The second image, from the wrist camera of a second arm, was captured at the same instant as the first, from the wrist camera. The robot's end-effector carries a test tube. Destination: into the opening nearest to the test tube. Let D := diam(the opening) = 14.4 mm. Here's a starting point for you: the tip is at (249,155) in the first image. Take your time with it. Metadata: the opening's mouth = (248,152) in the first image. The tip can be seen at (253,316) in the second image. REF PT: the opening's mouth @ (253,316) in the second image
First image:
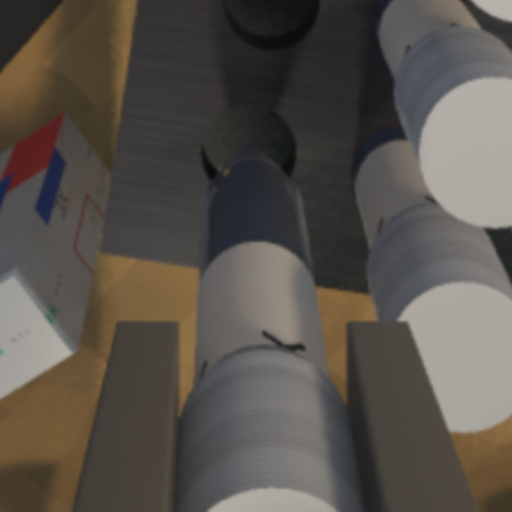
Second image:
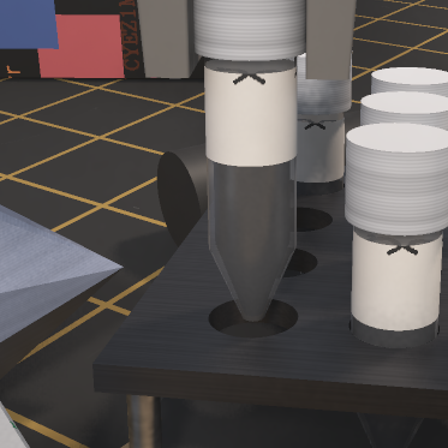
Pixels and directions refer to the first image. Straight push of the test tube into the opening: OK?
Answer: Yes. It's lined up and straight, so push it straight in.
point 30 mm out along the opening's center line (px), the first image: (258,317)
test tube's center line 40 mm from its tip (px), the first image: (262,404)
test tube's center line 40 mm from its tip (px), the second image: (250,71)
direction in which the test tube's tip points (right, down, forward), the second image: [-0.02, 0.96, 0.28]
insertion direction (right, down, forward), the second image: [-0.02, 0.96, 0.28]
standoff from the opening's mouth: 0.2 mm
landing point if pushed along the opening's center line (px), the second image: (253,317)
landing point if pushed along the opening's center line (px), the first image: (248,154)
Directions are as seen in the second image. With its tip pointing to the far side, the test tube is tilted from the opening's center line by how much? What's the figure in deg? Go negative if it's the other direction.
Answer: 0.0
